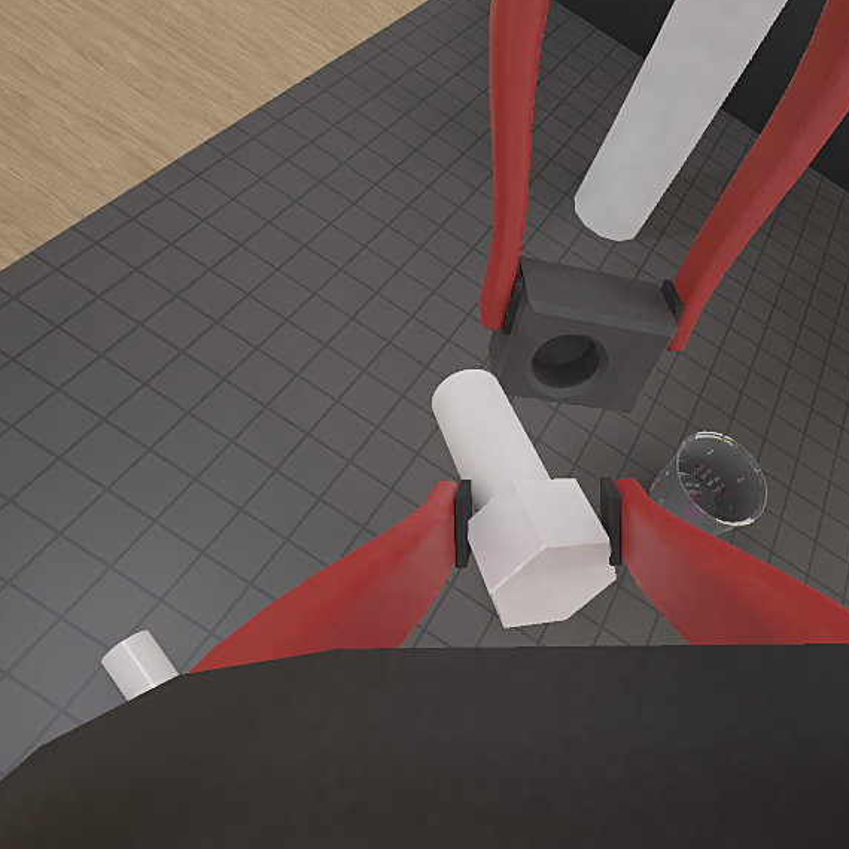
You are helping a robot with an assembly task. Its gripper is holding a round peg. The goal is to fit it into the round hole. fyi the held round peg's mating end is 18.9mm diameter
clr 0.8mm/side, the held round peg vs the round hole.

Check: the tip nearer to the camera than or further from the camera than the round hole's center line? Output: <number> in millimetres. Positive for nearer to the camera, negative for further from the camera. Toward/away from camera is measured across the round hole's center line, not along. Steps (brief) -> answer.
Tip at (466, 397), round hole at (567, 366)
Gap along the axis ≈ 17.9 mm
Pushed straight in, it lands at (462, 355)
Its miss has a component of 29.7 px nearer to the camera
Scale that way ≈ 2.66 px/mm
Offset = 29.7 / 2.66 = 11.2 mm
=> 11.2

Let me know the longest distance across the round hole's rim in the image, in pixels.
70 px

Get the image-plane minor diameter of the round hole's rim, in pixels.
52 px

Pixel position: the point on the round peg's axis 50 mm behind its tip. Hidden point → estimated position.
(534, 540)

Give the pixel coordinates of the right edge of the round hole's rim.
(601, 360)

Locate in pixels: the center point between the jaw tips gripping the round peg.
(536, 510)

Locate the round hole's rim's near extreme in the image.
(563, 339)

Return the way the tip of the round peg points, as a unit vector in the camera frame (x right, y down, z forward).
[-0.34, -0.63, 0.70]

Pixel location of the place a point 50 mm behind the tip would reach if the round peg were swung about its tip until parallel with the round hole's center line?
(481, 553)
